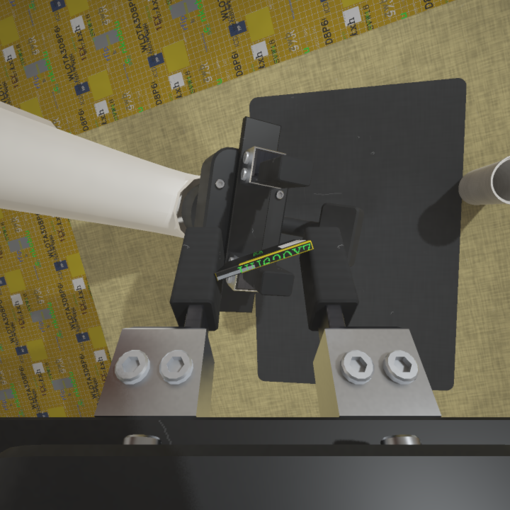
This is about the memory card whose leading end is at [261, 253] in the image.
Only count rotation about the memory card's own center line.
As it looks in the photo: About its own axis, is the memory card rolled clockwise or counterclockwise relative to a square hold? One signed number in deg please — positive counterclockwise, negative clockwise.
+18.6
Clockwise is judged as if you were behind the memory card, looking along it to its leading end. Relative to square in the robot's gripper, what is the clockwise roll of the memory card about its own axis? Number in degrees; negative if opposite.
-18.6
